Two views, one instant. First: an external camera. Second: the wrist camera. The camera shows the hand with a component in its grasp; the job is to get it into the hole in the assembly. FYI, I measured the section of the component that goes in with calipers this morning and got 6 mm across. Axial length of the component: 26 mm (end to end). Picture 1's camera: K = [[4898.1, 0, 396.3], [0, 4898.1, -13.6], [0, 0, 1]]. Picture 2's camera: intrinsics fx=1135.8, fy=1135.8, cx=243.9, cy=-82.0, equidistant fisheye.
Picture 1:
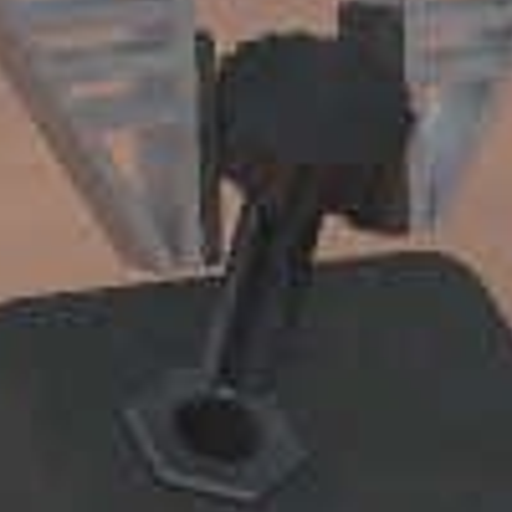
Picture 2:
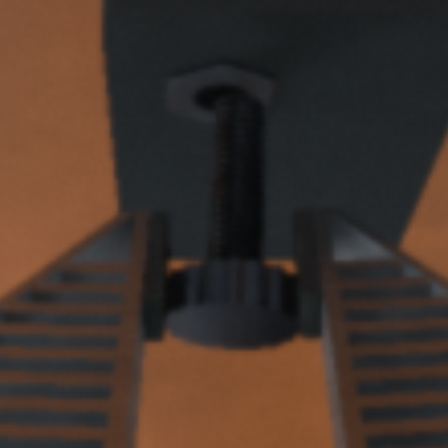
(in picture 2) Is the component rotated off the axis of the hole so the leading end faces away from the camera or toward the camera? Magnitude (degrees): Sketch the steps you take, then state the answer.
Leading end at (241, 106)
20 mm back along its center line: (235, 270)
If it were straight, that would be at (245, 271)
The difference has a component of 1.4 px toward the camera
At about 3.53 px/mm, that's 1.4 / 3.53 = 0.4 mm
Its rear end leans asin(0.4 / 20) = 1° that way, so its leading end points away from the camera
Final answer: away, 1°
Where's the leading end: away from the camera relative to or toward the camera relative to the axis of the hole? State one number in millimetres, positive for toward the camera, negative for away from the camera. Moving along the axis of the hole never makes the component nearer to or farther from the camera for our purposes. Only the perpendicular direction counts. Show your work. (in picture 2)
Picture 2: leading end at (241, 106), hole at (222, 98)
Picture 1: leading end at (237, 373), hole at (218, 429)
Let g be the gap along the axis, d the offset away from picture 2's camera, and s the offset to the right in picture 2
s ≈ 2.2 mm
In picture 2 it looks 0.9 mm out along the axis: 0.86 g + 0.51 d = 0.9
In picture 1 it looks 4.2 mm out along the axis: 0.75 g - 0.5 d + 0.44 s = 4.2
Solving: g = 2.6 mm, d = -2.6 mm
Final answer: 2.6
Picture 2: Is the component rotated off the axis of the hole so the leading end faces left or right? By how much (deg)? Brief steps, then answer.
Leading end at (241, 106)
20 mm back along its center line: (235, 270)
If it were straight, that would be at (245, 271)
The difference has a component of 10.4 px left
At about 9.68 px/mm, that's 10.4 / 9.68 = 1.1 mm
Its rear end leans asin(1.1 / 20) = 3° that way, so its leading end points right
Final answer: right, 3°
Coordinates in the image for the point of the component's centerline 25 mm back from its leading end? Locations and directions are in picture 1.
(310, 114)
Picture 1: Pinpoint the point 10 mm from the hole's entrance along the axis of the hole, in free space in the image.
(254, 329)
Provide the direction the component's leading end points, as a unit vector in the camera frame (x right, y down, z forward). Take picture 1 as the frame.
[-0.22, 0.76, 0.61]
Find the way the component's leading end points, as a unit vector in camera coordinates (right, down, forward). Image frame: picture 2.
[0.03, -0.76, 0.65]
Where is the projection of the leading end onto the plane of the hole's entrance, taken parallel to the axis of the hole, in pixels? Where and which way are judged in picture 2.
(241, 86)
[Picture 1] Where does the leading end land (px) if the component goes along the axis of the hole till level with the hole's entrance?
(228, 398)
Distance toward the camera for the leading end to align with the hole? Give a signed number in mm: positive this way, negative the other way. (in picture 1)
3.5
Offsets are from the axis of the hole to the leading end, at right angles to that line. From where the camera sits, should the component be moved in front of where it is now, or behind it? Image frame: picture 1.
in front
